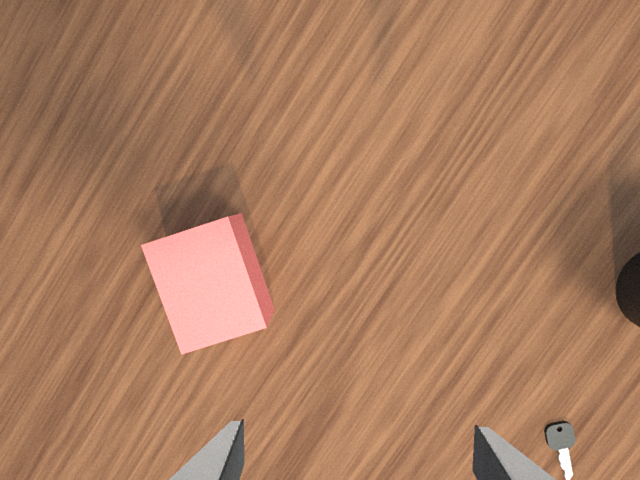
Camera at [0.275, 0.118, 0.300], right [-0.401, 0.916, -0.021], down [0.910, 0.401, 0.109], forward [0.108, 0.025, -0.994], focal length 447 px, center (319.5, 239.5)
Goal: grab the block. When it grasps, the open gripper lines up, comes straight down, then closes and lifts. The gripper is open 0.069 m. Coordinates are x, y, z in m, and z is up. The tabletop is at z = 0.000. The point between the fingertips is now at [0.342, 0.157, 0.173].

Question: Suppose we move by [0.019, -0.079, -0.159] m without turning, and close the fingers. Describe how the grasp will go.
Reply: It's held firmly, and lifts cleanly.
